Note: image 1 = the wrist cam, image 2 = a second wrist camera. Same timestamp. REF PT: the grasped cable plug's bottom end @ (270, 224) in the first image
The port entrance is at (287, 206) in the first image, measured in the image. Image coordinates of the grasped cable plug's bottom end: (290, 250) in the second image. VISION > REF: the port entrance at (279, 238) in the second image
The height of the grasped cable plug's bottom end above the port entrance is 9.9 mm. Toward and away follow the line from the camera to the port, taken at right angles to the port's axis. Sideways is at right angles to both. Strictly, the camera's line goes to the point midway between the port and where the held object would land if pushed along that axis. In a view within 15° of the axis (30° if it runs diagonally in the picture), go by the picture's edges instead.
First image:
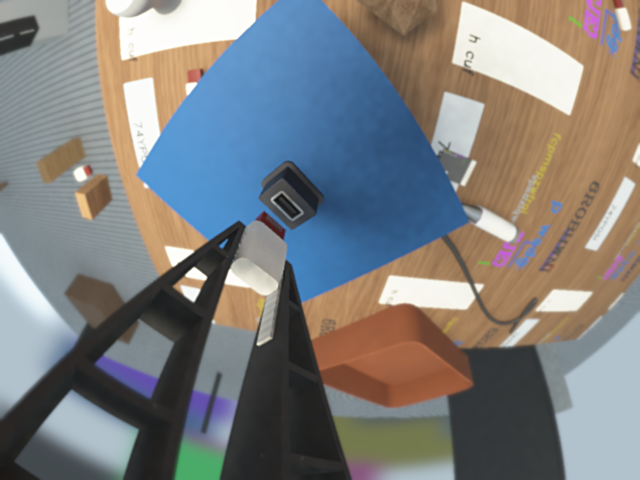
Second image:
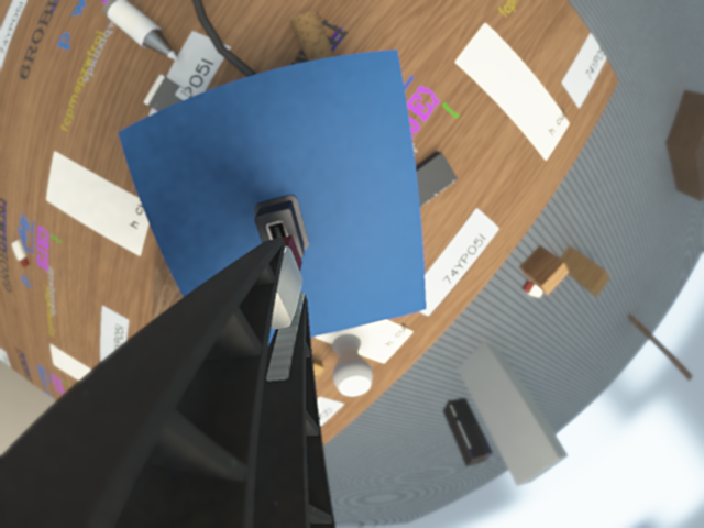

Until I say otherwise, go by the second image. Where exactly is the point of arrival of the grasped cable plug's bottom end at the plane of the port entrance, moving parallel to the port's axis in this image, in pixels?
(292, 238)

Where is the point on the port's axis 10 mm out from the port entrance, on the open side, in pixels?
(277, 249)

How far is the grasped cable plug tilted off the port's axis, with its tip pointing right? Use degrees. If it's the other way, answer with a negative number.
+7

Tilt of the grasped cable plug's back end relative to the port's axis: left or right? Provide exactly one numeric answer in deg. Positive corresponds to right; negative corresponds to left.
-7

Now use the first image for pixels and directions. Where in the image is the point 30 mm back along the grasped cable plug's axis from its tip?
(254, 275)

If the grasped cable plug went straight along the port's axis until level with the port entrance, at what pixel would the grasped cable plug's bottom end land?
(276, 209)

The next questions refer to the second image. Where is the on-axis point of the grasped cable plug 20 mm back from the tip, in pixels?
(278, 284)

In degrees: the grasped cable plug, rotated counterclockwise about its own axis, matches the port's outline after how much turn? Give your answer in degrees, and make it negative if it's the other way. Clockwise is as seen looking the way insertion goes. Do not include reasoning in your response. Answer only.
-3

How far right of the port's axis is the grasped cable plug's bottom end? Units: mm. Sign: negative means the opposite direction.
+4.7

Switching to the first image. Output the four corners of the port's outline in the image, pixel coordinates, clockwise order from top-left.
(272, 199), (281, 192), (301, 212), (292, 219)

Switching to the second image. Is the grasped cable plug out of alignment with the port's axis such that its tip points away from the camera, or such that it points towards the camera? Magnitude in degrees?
towards, 6 degrees

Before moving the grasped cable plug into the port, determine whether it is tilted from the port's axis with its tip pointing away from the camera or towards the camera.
towards

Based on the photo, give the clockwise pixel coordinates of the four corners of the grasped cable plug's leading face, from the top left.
(278, 237), (292, 234), (302, 262), (289, 265)

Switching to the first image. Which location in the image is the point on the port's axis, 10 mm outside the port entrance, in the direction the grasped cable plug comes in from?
(282, 220)
